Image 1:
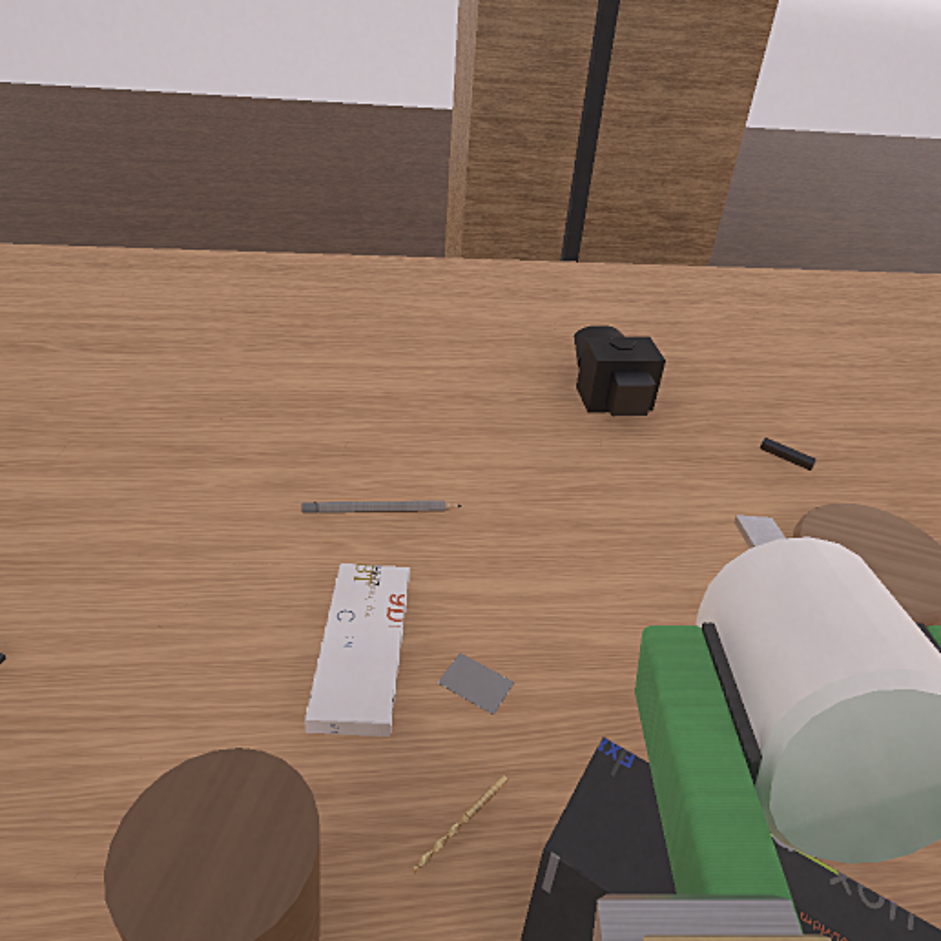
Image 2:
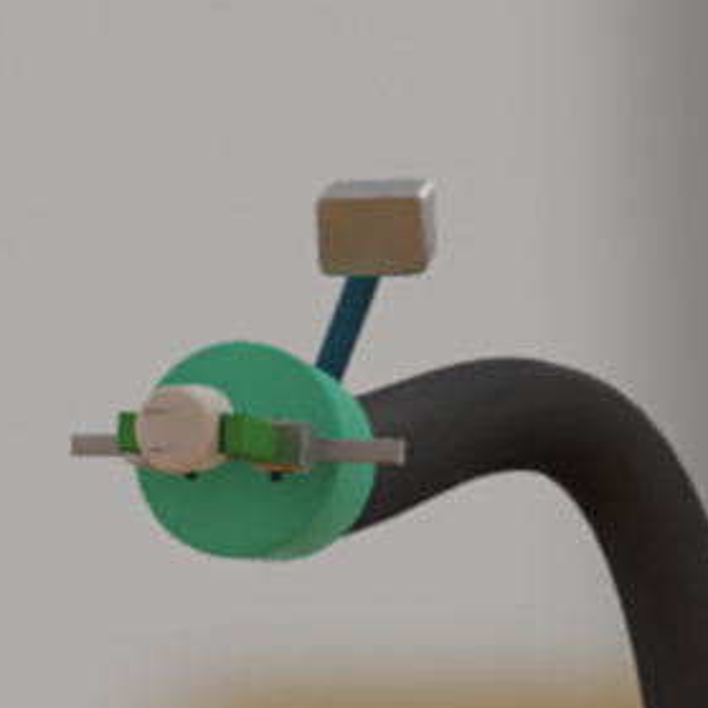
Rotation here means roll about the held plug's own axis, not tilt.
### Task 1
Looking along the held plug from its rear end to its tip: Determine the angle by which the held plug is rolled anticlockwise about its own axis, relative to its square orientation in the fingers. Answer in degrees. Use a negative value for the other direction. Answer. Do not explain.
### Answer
-5

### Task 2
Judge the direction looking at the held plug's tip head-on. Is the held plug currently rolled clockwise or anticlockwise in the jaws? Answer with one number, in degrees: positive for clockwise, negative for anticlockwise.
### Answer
-5

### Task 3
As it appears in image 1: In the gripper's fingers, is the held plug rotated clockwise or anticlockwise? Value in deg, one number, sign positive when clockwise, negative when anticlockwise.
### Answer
5

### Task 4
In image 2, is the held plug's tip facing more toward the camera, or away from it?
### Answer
toward
